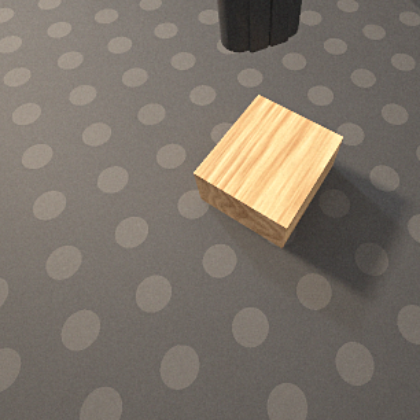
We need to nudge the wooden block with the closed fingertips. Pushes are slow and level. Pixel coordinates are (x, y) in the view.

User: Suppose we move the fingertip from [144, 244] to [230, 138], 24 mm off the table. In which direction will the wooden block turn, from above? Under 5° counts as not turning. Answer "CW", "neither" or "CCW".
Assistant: CW

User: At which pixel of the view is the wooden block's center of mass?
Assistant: [269, 169]

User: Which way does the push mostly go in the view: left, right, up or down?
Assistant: up
